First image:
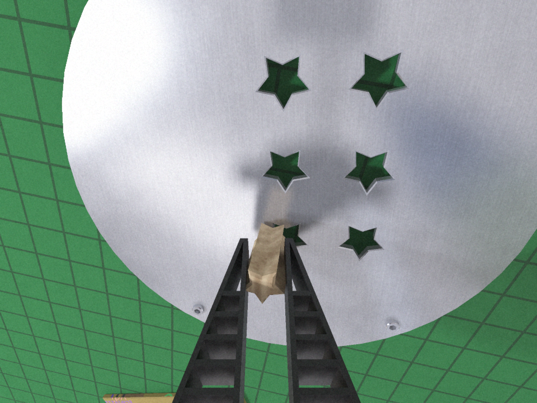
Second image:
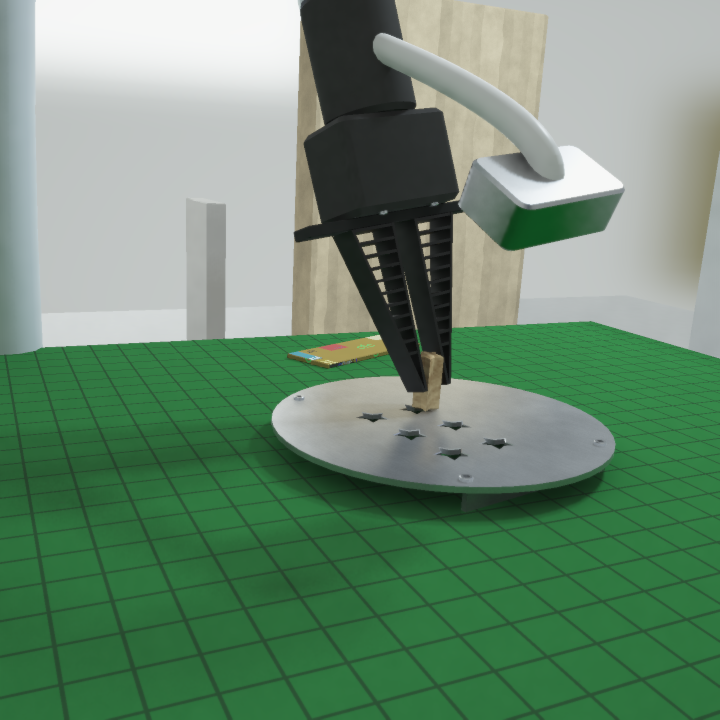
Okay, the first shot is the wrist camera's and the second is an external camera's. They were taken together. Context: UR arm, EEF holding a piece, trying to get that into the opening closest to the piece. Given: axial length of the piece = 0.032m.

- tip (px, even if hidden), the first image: (272, 235)
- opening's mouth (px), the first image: (286, 239)
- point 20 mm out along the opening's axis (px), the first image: (281, 271)
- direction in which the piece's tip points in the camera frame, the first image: [0.13, -0.45, 0.88]
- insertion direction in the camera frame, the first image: [0.14, -0.48, 0.86]
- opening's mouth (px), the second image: (415, 408)
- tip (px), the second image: (425, 407)
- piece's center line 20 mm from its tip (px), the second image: (428, 374)
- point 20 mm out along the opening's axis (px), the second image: (418, 374)
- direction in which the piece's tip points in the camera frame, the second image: [-0.06, 0.95, 0.29]
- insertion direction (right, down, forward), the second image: [-0.05, 0.97, 0.26]
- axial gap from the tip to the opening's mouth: 0 mm
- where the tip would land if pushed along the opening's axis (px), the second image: (425, 408)
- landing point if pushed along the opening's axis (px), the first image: (273, 235)
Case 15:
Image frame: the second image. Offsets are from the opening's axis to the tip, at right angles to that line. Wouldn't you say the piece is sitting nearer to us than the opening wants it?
No
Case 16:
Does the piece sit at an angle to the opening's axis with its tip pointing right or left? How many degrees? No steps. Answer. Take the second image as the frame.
1° left
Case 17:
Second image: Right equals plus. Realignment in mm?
-5 mm
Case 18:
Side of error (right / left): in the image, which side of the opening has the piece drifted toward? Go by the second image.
Right
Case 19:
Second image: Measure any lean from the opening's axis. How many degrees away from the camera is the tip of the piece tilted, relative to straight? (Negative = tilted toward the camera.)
2°
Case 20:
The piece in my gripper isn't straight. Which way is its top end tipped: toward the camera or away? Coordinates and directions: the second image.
Toward the camera.
